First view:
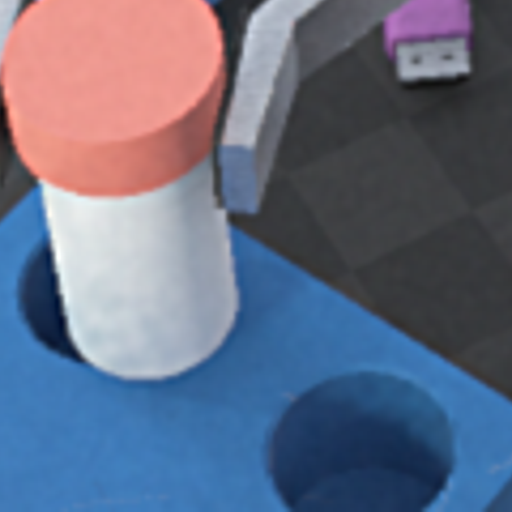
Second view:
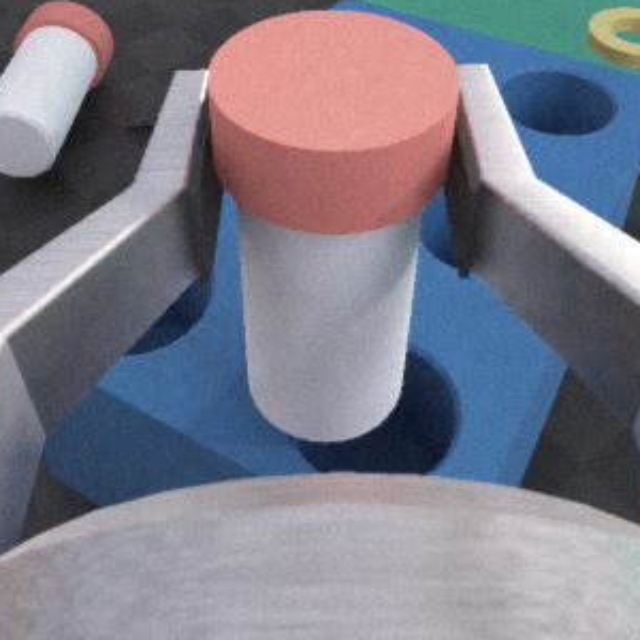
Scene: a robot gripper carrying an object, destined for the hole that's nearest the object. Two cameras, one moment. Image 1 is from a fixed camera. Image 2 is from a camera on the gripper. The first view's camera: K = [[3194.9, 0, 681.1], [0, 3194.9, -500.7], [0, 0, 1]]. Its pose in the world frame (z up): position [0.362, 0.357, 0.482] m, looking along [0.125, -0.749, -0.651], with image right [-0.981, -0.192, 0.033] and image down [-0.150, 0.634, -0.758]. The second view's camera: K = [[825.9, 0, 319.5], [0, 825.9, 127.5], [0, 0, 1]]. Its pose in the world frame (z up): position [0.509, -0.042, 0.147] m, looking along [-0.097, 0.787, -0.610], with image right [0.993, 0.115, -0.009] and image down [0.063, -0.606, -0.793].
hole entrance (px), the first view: (112, 284)
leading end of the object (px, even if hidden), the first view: (153, 310)
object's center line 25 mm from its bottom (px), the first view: (138, 221)
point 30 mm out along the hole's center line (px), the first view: (97, 177)
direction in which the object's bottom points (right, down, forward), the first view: [-0.01, 0.76, 0.65]
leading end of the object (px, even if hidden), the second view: (325, 375)
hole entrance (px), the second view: (371, 406)
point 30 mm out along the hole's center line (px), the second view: (377, 296)
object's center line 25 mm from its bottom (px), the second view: (327, 284)
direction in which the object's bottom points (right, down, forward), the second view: [-0.01, 0.79, 0.61]
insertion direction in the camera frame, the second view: [0.01, 0.79, 0.61]
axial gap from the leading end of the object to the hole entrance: 1.6 mm
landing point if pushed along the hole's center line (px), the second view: (325, 380)
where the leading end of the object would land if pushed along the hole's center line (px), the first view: (154, 315)

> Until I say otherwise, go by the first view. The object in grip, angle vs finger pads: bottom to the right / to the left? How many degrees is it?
2 degrees right

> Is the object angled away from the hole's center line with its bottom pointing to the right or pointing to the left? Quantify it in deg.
1 degree right

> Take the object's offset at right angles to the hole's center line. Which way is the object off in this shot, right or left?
It's off to the right.

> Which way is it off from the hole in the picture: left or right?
Right

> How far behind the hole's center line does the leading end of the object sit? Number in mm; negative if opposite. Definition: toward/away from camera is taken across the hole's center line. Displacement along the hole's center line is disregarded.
-7.9

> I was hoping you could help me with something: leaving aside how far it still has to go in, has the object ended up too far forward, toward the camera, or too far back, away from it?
forward

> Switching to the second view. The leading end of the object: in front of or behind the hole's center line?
behind

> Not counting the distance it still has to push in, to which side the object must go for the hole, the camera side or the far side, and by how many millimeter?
To the camera side, 5.2 mm.
